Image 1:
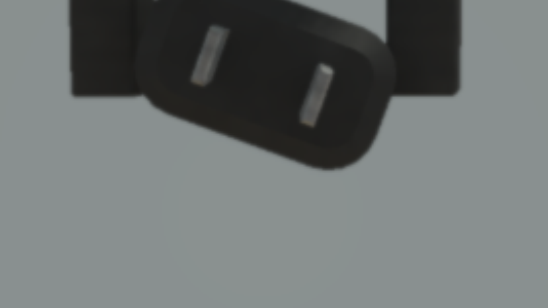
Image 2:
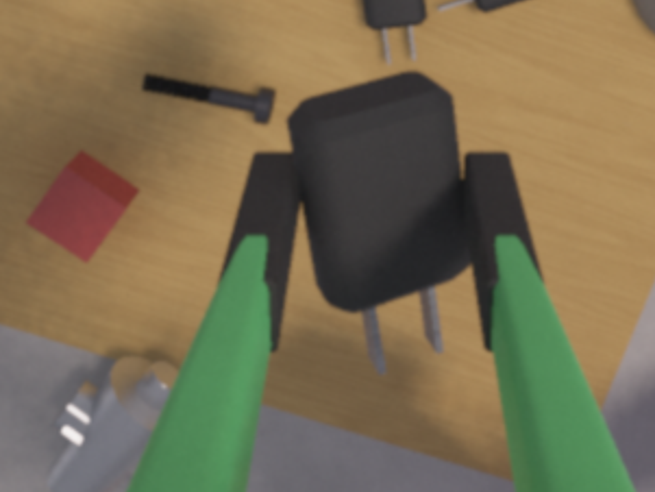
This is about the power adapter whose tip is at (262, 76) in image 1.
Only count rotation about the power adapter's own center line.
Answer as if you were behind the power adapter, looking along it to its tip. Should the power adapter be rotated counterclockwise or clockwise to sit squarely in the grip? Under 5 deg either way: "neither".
clockwise

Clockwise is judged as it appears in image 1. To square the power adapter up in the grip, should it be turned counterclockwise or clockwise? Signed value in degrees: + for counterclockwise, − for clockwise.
21

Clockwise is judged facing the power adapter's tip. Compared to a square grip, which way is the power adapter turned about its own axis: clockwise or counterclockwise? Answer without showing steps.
clockwise

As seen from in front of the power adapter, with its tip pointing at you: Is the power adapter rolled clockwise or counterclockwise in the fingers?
clockwise
